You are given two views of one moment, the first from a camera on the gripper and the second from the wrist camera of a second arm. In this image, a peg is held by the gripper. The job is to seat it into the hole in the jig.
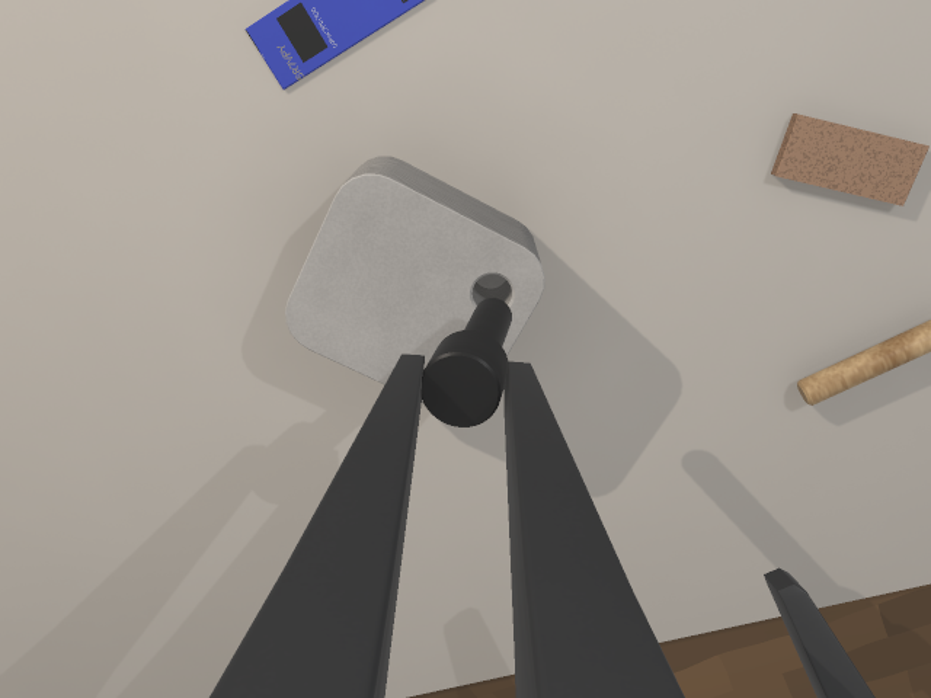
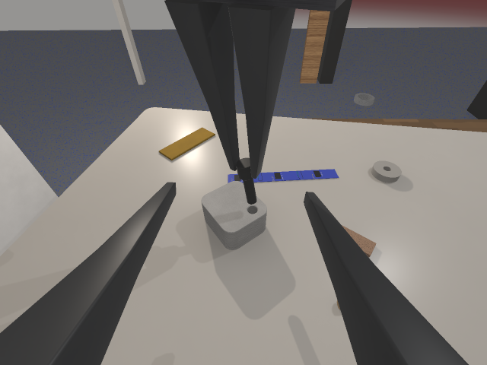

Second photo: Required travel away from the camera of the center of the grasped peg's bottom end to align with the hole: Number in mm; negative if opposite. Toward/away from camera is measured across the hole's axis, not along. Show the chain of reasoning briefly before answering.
The second photo: tip at (252, 200), hole at (252, 209)
The first photo: tip at (493, 316), hole at (492, 294)
Let g be the gap along the axis, d the offset away from the second photo's camera, and s the offset to the right in the second photo
s ≈ -0.6 mm
In the second photo it looks 8.1 mm out along the axis: 0.64 g + 0.77 d = 8.1
In the first photo it looks 5.5 mm out along the axis: 0.31 g - 0.9 d - 0.32 s = 5.5
Solving: g = 14.0 mm, d = -1.1 mm
So: 1.1
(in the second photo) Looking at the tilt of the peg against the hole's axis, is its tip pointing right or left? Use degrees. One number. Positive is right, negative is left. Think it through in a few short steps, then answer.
Tip at (252, 200)
30 mm back along its center line: (247, 176)
If it were straight, that would be at (252, 178)
The difference has a component of 4.9 px left
At about 1.13 px/mm, that's 4.9 / 1.13 = 4.3 mm
Its back end leans asin(4.3 / 30) = 8° that way, so its tip points right
So: 8
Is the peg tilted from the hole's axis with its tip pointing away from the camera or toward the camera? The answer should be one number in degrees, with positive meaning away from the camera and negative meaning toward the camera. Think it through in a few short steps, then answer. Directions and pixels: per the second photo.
If it were straight, the peg would be seen about 42° from end-on
It's seen about 47° from end-on
Its back end leans 47 - 42 = 5° away from the camera, so its tip points toward the camera
So: -5
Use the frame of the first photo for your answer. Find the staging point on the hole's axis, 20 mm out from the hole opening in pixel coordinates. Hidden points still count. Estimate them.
(494, 320)
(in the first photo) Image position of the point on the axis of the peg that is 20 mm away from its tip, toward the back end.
(480, 345)
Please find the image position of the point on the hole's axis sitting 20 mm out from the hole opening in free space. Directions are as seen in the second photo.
(252, 195)
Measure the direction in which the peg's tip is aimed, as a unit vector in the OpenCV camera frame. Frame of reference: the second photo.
[0.16, 0.77, 0.62]
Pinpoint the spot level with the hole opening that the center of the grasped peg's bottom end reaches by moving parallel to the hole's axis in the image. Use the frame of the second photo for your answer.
(251, 210)
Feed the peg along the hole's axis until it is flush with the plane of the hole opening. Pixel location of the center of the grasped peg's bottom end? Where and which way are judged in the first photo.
(491, 298)
